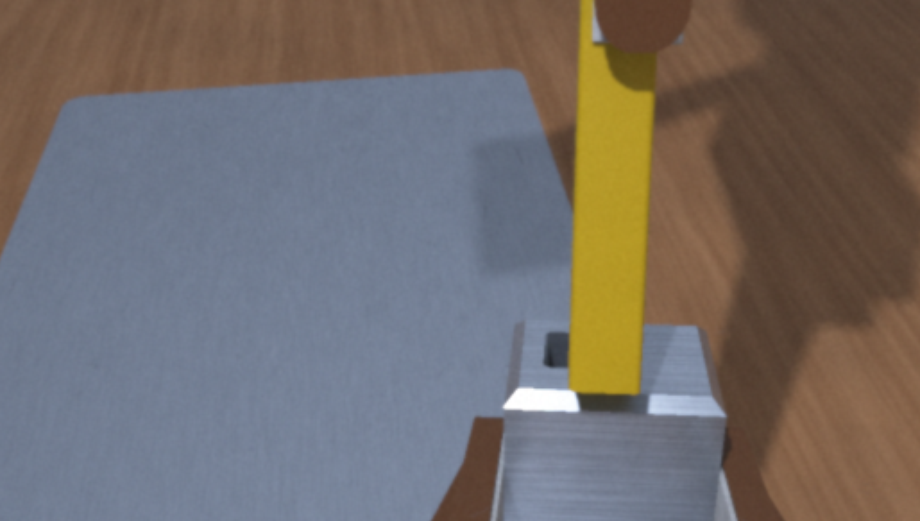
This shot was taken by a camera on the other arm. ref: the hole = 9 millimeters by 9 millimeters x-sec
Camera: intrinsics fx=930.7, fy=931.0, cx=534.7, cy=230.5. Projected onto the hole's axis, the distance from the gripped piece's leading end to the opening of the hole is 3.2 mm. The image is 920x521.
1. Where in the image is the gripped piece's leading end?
[603, 380]
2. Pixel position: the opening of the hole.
[577, 350]
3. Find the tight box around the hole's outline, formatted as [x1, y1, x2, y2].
[543, 331, 612, 370]
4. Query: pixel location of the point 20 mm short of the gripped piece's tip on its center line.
[609, 218]
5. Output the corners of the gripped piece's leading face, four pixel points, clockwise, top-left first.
[568, 367], [636, 369], [641, 394], [568, 392]
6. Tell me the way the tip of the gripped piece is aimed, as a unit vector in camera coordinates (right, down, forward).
[-0.02, 0.98, 0.20]
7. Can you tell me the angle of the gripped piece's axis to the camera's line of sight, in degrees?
69
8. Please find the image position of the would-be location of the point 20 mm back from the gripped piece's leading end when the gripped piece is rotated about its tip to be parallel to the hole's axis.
[611, 230]
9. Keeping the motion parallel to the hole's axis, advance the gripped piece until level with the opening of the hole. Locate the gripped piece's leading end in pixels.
[602, 402]
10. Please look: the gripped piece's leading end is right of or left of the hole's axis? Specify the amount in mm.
3.4 mm right
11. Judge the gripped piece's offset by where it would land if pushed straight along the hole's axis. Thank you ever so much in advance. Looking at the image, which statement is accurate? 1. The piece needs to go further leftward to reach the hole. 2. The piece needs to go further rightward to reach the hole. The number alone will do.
1
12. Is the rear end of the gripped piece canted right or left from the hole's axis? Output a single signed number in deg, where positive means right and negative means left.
-1
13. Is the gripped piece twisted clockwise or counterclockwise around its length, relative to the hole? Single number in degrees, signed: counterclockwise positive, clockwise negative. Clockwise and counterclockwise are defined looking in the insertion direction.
0
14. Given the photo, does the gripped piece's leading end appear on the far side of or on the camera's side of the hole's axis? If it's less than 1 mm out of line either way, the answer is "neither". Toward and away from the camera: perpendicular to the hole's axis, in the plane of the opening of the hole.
camera's side
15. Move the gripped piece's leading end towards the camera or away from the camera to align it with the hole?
away
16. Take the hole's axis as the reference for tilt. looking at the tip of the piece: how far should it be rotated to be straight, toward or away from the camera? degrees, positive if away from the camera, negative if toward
+13°
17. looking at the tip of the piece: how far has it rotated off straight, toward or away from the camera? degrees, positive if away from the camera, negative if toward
-13°
